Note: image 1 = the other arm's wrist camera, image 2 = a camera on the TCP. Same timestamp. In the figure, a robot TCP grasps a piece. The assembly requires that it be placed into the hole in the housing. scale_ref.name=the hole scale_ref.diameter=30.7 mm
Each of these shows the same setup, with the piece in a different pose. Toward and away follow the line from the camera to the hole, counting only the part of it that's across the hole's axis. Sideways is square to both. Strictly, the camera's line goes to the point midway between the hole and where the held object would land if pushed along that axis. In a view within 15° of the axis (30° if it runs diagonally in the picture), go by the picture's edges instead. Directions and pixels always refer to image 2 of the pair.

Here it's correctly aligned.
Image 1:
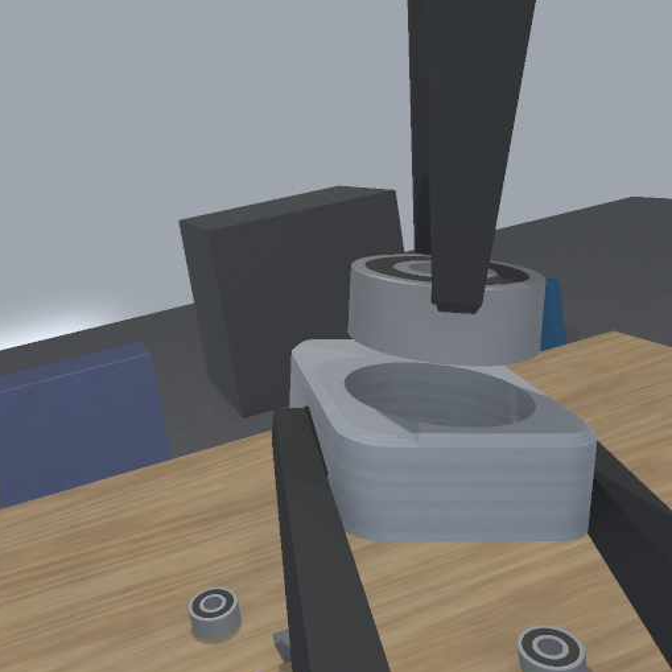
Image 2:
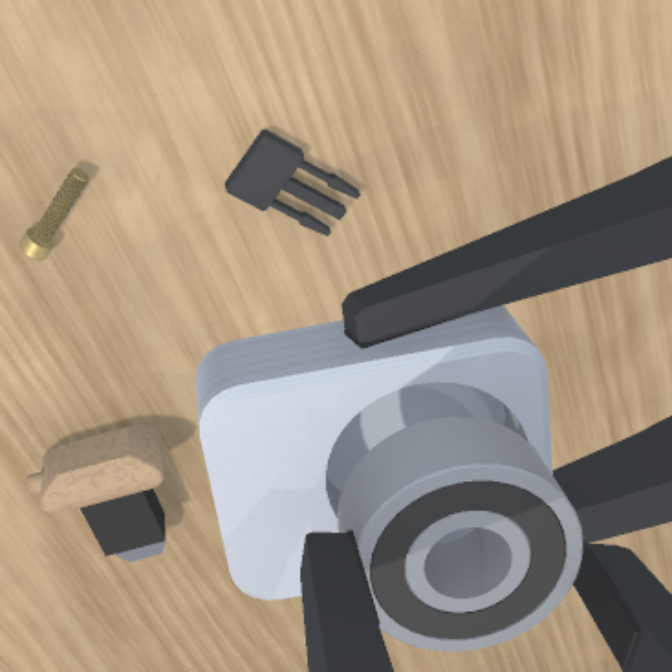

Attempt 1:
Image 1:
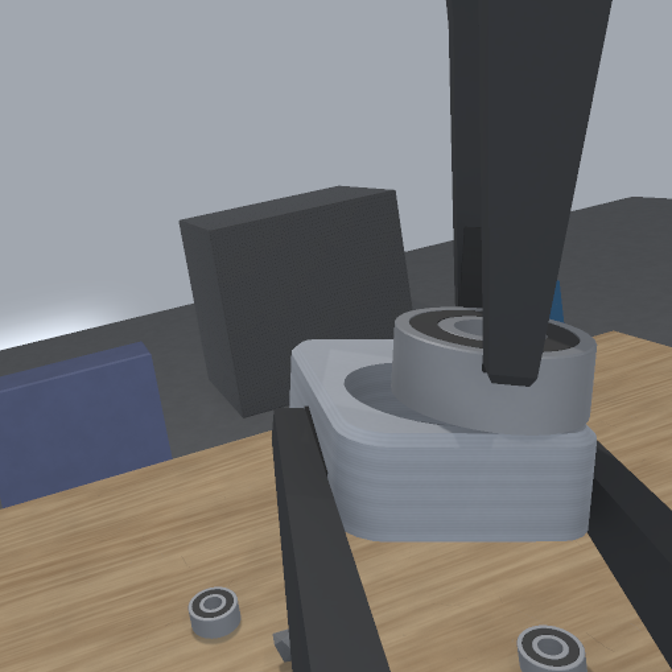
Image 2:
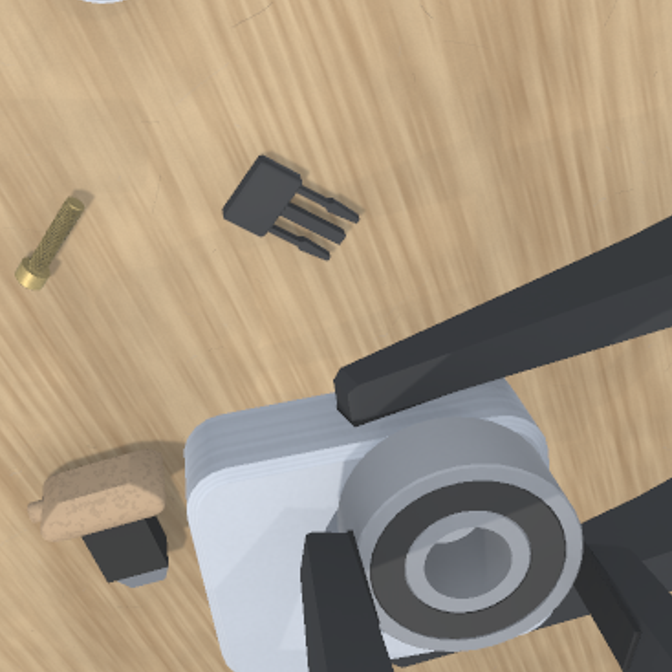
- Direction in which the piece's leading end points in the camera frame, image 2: [-0.04, -0.41, 0.91]
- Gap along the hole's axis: 0.0001 m

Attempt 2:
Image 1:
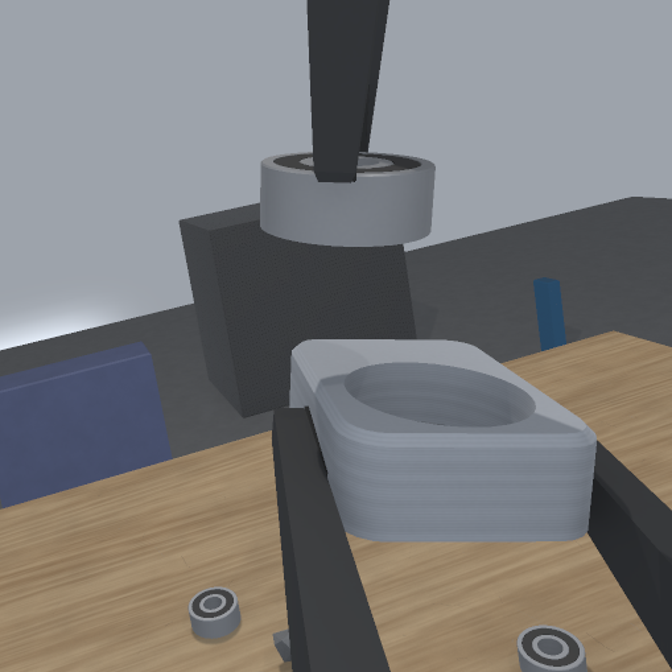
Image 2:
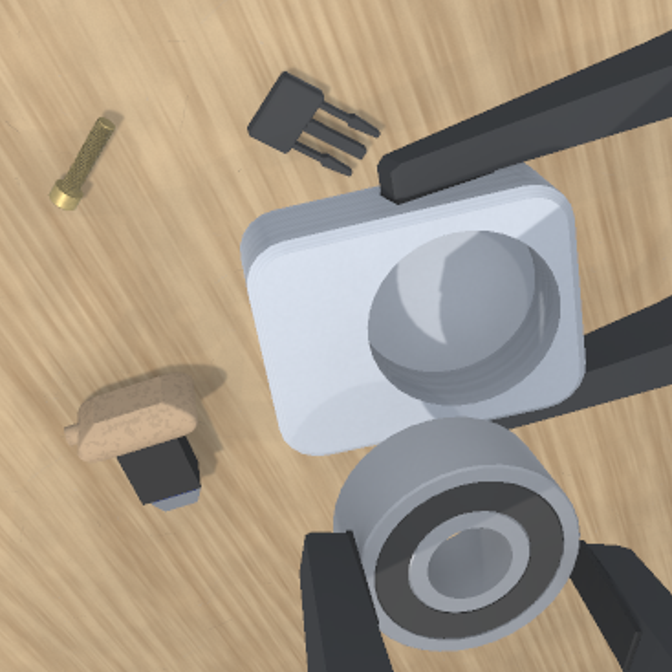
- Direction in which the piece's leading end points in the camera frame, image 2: [-0.14, -0.42, 0.90]
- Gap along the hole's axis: 0.0264 m

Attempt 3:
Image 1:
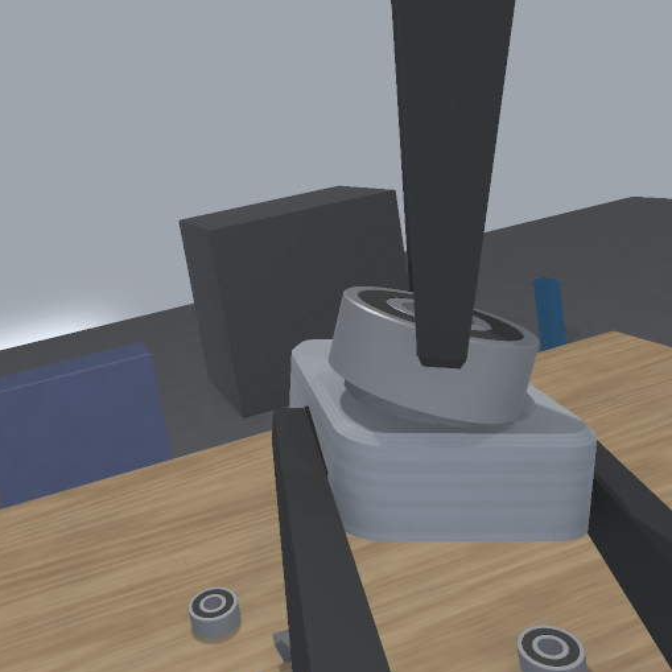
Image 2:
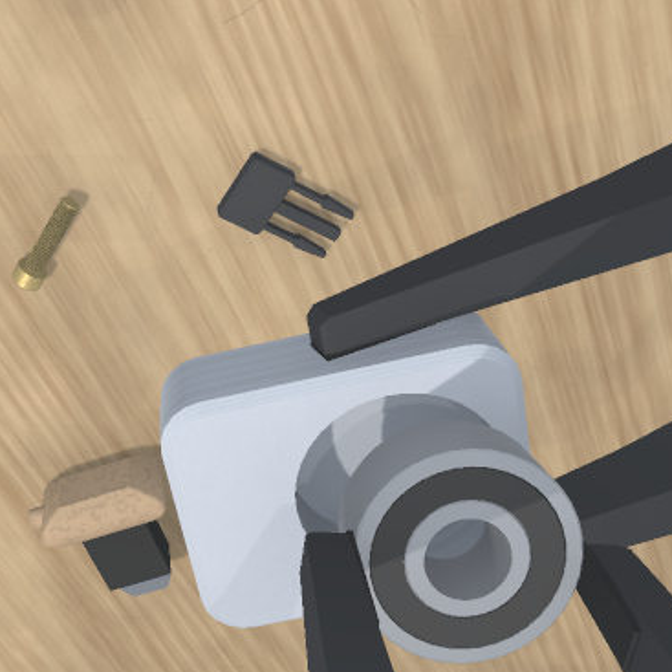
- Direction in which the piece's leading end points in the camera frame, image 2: [-0.01, -0.21, 0.98]
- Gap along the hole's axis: 0.0032 m
